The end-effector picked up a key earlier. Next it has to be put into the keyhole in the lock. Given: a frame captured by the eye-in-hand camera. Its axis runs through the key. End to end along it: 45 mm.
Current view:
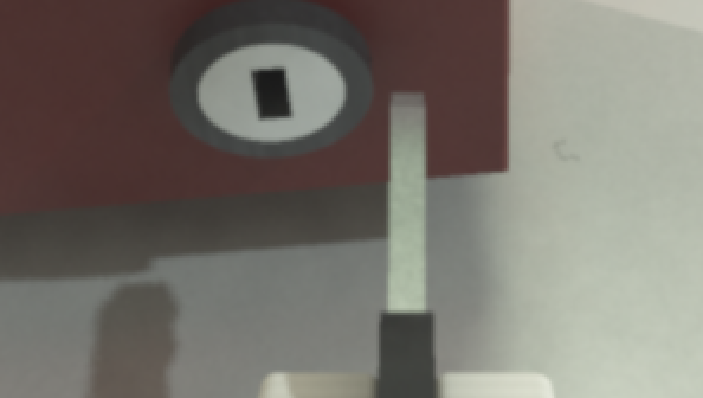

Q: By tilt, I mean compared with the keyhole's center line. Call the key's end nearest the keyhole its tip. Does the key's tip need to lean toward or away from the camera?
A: It needs to lean away from the camera.

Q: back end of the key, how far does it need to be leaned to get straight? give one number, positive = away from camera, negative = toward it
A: -3°

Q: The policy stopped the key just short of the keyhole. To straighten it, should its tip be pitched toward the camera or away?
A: Its tip should be pitched away from the camera.

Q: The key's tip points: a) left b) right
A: b

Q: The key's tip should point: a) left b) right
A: a

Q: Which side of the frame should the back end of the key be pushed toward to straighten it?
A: Right

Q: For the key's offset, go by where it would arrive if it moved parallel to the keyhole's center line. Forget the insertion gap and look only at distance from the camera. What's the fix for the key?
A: Move it away from the camera.

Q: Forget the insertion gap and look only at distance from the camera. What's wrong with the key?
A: Too close to the camera.

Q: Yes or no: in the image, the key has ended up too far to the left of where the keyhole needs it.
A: No

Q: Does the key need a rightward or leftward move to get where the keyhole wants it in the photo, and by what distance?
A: Leftward, 11.3 mm
